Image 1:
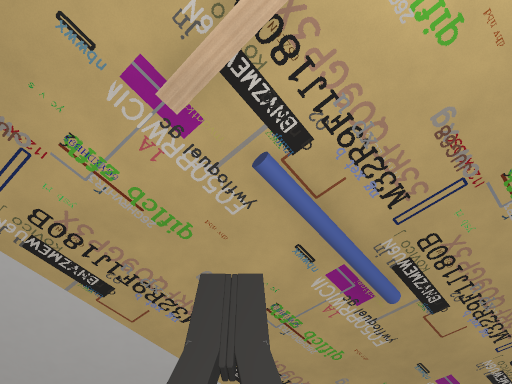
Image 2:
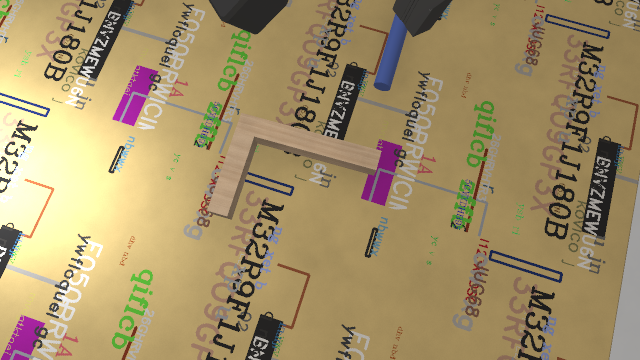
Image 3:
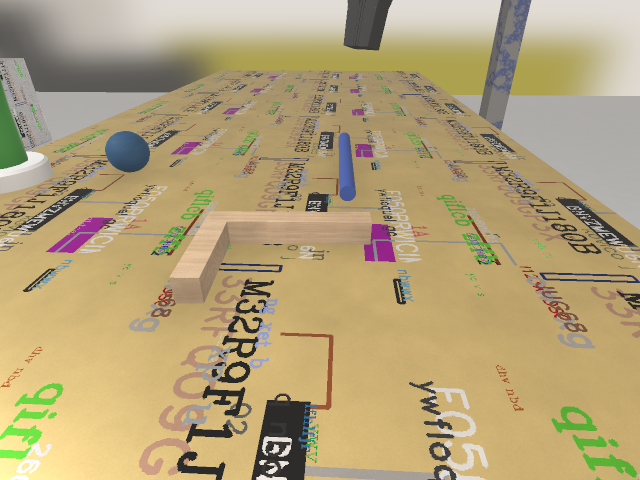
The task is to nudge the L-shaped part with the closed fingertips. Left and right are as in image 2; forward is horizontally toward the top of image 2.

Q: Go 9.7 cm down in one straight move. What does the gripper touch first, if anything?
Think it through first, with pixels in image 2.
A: Path of the gripper's tip: [411, 19] to [389, 84]
Height above the table: 13.7 cm to 4.0 cm
Nothing is in the way.
Answer: Nothing
